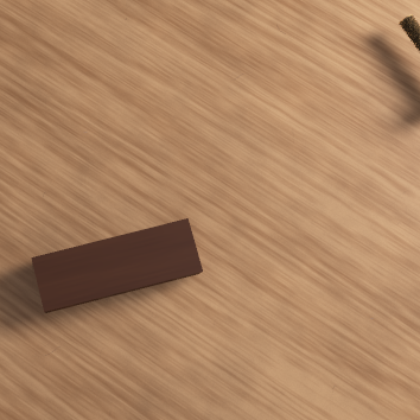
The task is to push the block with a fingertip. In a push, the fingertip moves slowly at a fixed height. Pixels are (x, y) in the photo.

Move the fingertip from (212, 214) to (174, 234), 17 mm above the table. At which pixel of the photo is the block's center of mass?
(116, 266)

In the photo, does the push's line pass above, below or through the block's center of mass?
Through it

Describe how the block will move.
It slides along with almost no turn.
